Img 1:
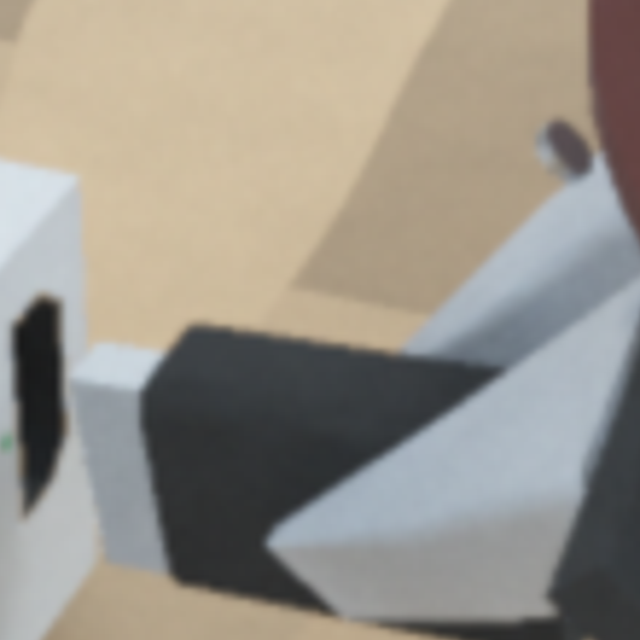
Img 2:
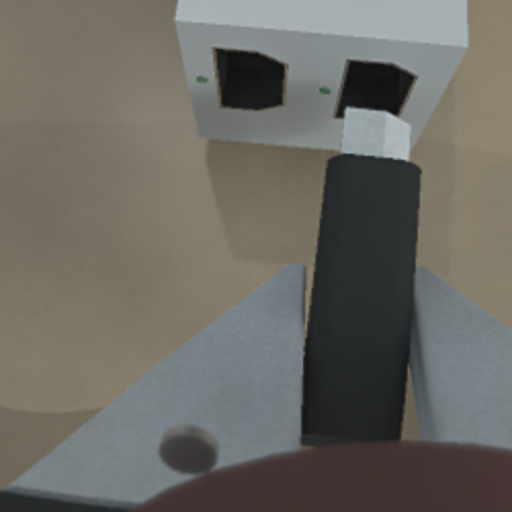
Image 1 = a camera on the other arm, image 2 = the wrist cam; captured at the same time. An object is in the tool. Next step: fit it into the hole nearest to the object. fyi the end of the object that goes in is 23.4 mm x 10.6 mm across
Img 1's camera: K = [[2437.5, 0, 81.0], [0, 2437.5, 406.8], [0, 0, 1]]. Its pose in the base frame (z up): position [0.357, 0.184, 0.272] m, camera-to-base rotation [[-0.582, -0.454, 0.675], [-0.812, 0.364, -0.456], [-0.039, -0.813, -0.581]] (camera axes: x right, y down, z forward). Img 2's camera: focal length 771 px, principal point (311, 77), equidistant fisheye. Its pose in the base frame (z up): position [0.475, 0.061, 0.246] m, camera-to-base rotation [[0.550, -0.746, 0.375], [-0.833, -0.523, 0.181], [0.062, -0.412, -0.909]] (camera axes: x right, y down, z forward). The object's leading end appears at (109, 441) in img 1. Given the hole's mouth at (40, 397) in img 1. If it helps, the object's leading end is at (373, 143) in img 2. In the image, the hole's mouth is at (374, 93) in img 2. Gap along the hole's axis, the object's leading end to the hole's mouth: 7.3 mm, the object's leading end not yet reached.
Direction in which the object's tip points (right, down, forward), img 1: [-0.87, -0.15, 0.46]
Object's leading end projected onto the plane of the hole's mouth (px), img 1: (45, 426)
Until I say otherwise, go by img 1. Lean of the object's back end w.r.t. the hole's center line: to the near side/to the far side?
Near side
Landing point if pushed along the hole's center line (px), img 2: (374, 103)
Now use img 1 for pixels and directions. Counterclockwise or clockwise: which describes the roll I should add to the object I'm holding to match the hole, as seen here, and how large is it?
Clockwise, 3°.
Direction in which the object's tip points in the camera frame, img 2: [0.11, -0.85, 0.52]
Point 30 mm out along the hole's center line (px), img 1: (317, 463)
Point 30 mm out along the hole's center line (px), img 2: (366, 271)
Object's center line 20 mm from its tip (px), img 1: (288, 473)
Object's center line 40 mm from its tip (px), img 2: (350, 379)
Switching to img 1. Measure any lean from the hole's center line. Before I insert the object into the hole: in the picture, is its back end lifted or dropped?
Lifted
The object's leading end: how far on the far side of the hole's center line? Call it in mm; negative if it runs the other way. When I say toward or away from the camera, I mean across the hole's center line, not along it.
+3.0
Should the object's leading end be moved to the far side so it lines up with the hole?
No
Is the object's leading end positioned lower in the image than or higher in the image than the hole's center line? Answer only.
Lower
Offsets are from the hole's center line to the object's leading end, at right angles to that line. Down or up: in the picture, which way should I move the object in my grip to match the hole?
up
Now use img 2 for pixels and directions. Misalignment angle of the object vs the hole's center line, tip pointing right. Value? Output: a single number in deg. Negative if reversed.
+2
